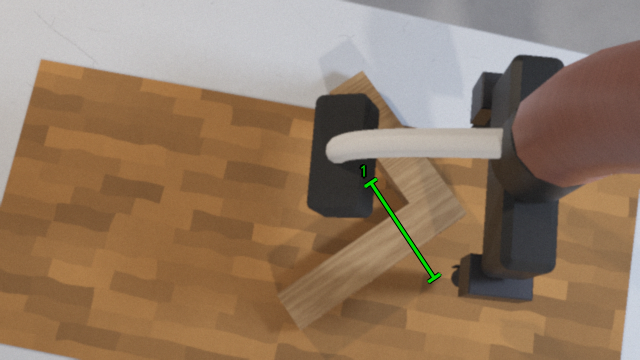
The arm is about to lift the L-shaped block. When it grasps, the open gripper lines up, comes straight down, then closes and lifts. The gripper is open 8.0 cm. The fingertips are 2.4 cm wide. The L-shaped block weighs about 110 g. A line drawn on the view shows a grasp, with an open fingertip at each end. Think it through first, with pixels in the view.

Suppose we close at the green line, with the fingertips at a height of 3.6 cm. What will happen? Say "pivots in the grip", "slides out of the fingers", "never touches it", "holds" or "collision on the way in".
Open fingertips: (370, 182) and (434, 278)
Way in: clear.
Between the pads: nothing. They close 1.2 cm short of it.
Answer: never touches it
